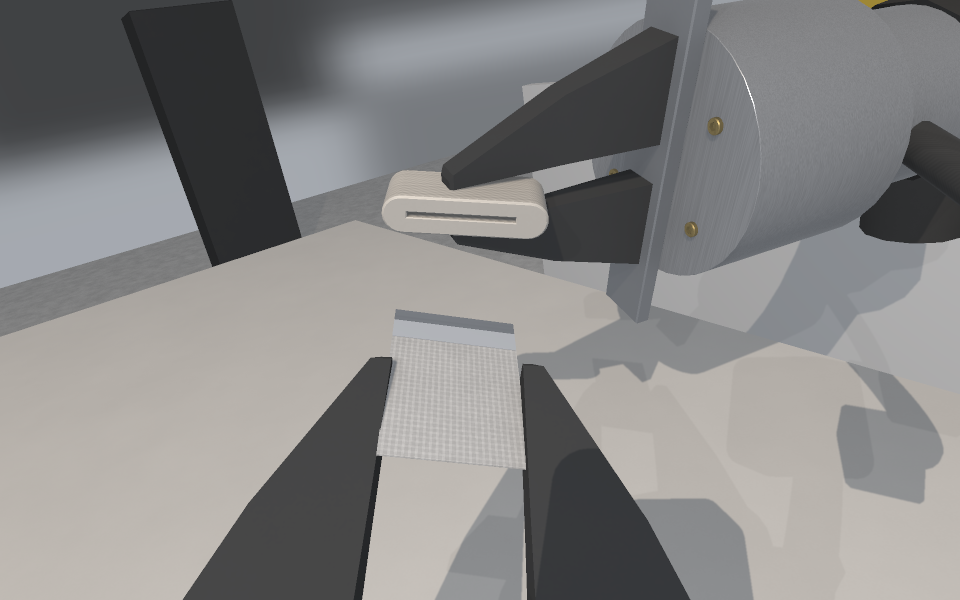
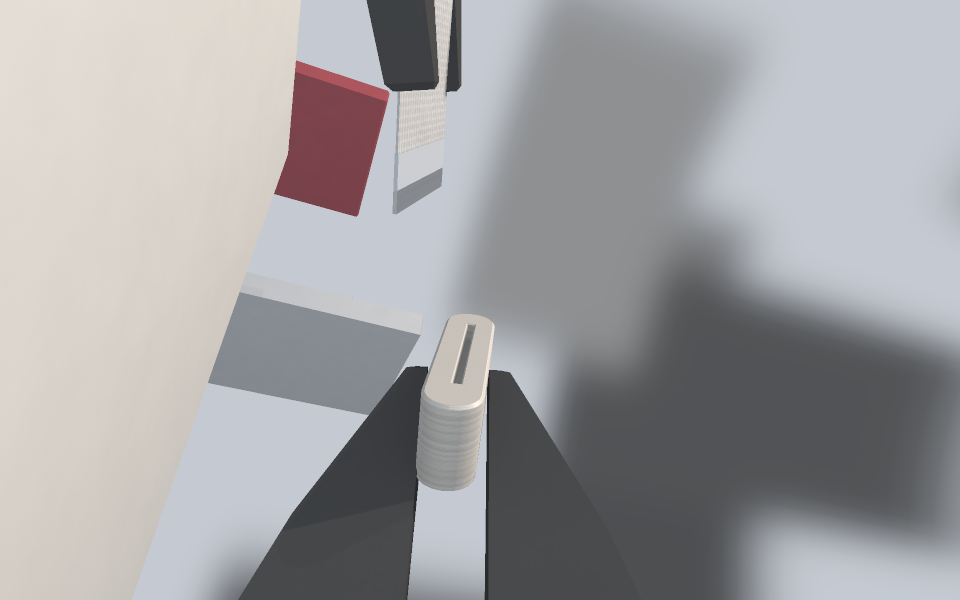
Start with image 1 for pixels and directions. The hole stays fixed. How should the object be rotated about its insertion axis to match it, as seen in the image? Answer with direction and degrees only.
counterclockwise 7 degrees
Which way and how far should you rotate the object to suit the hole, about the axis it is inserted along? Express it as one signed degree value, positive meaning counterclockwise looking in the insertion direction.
+7°
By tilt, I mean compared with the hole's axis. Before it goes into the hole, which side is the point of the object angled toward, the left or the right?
It's angled toward the left.
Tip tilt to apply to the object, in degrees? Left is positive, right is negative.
-2°
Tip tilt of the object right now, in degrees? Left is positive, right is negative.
+2°
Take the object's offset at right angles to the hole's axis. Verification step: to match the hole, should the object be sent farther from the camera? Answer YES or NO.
NO
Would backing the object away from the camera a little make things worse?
Yes
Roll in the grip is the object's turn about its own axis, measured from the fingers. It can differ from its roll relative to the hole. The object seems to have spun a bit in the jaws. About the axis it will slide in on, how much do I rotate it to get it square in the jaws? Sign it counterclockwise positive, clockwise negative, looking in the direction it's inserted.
7°
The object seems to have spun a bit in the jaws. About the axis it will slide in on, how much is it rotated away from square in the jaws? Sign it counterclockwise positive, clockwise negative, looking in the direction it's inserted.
-7°
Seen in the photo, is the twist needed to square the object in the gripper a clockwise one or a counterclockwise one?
It's a counterclockwise twist.
